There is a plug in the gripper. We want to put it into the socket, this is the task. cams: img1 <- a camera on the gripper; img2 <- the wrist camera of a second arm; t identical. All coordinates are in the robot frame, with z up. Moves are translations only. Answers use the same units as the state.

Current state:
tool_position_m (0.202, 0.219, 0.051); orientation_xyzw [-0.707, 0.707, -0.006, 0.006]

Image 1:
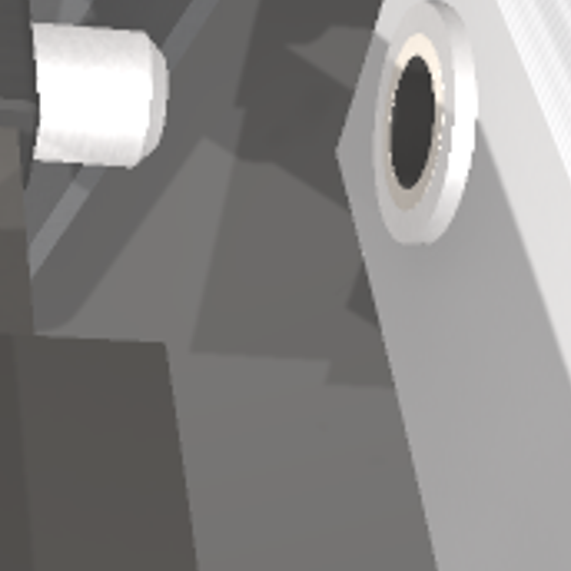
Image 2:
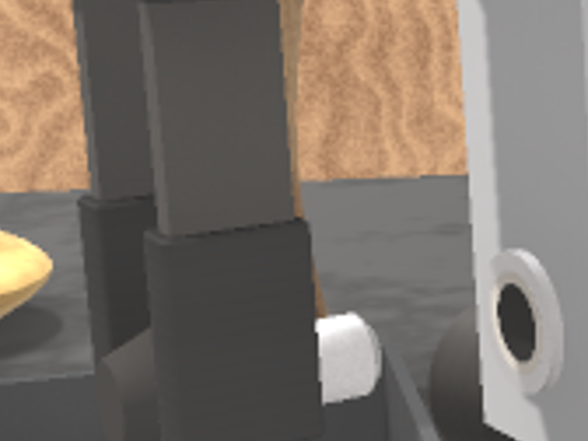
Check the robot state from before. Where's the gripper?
(0.202, 0.219, 0.051)

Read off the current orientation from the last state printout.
[-0.707, 0.707, -0.006, 0.006]

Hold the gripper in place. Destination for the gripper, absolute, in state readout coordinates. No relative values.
(0.202, 0.219, 0.051)
